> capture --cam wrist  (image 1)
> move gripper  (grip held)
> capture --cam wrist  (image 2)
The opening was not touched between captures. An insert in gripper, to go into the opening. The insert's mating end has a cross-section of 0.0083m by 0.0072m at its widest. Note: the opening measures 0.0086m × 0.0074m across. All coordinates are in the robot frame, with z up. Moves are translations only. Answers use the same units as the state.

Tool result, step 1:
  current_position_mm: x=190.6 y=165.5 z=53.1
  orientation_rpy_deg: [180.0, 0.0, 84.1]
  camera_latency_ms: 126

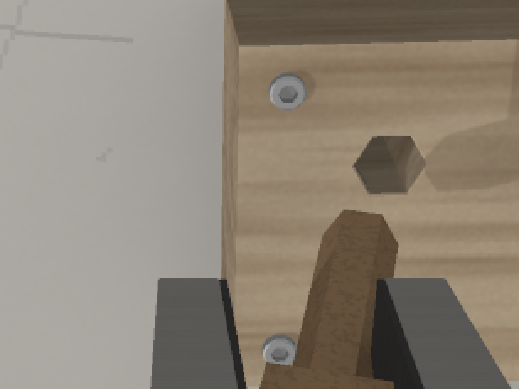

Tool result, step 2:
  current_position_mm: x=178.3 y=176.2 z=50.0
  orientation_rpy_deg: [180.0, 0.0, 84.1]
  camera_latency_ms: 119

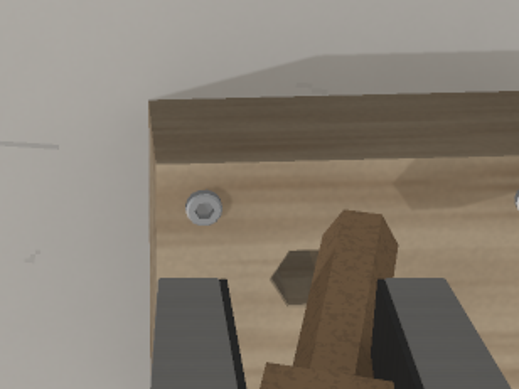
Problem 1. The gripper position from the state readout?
x=178.3 y=176.2 z=50.0

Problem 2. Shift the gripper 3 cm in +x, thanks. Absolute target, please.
x=208.3 y=176.2 z=50.0
